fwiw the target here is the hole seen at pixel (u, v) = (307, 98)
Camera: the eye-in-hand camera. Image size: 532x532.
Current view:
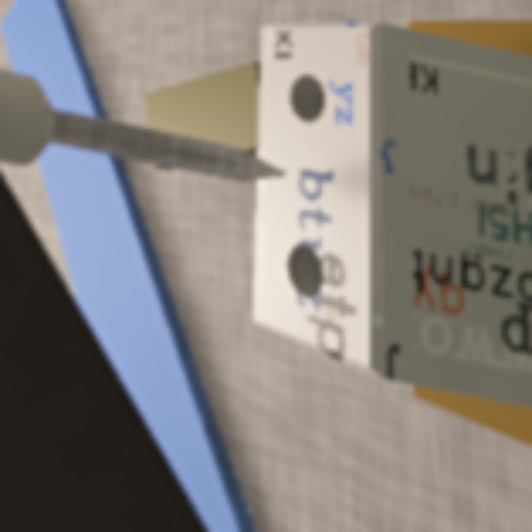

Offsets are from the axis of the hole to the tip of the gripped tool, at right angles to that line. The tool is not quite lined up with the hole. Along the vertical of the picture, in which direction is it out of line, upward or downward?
Downward
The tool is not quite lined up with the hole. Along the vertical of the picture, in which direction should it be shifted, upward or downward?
Upward
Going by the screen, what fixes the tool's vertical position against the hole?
Bring it higher
